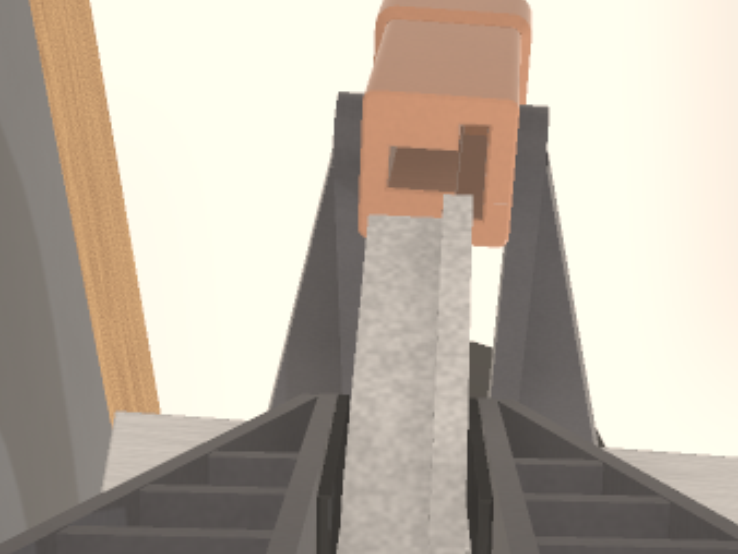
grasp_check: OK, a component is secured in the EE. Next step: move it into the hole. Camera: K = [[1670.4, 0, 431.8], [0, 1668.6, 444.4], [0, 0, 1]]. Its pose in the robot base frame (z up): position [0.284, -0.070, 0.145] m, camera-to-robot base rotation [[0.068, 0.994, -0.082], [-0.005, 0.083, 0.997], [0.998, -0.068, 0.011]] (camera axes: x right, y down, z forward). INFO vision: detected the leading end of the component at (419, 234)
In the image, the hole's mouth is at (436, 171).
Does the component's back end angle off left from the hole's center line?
No
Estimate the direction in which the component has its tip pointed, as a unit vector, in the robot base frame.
[-0.75, 0.65, 0.09]
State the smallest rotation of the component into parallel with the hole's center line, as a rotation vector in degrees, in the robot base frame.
[-1, 1, -17]
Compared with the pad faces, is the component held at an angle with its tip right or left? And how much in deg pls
Right, 1 deg
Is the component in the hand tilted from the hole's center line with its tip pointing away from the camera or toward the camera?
Toward
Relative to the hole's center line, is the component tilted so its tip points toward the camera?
Yes
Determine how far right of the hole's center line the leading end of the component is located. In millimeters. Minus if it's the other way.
-0.9
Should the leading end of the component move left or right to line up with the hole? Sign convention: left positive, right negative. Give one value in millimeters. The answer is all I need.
-0.9
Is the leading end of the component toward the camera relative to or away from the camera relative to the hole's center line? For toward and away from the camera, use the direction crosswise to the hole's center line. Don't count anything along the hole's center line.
Away
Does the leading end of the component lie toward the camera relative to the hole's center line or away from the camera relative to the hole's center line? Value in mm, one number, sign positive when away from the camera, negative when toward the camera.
2.5
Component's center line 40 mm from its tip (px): (404, 495)
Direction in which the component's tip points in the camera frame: [0.03, -0.70, 0.71]
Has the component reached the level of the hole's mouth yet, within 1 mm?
No
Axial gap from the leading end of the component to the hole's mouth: 15.3 mm
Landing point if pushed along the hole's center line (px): (426, 190)
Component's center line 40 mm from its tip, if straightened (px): (393, 390)
